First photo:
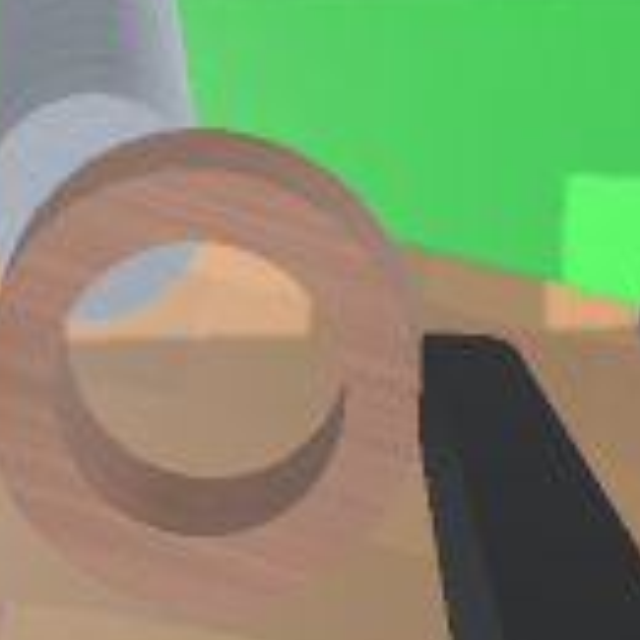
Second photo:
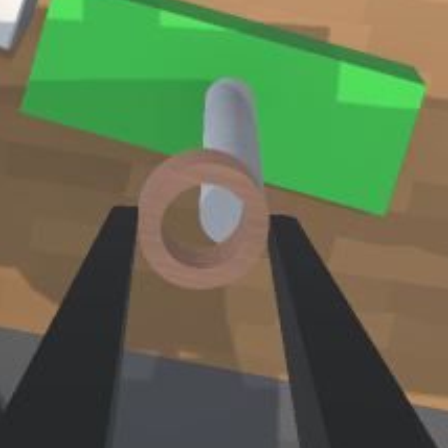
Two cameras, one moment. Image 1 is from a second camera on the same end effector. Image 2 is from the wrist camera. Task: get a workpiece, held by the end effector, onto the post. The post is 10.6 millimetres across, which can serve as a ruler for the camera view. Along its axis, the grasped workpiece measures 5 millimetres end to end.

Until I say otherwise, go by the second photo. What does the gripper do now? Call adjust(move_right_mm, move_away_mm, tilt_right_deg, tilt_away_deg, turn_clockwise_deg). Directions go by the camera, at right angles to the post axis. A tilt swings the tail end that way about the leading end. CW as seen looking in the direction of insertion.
adjust(5.0, 3.8, -8, 0, 0)
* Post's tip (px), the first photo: [92, 206]
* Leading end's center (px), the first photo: [207, 336]
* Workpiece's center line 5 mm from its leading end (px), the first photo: [198, 385]
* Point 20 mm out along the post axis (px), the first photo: [102, 398]
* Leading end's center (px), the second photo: [200, 208]
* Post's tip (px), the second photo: [233, 214]
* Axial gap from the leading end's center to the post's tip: 5.6 mm
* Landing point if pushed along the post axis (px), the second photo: [201, 191]
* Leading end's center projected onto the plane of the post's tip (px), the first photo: [200, 285]

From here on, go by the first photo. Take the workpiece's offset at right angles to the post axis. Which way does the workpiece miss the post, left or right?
right

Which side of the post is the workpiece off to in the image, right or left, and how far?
Right, 4.6 mm

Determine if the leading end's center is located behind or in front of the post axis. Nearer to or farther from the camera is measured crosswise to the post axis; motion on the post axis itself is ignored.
Behind
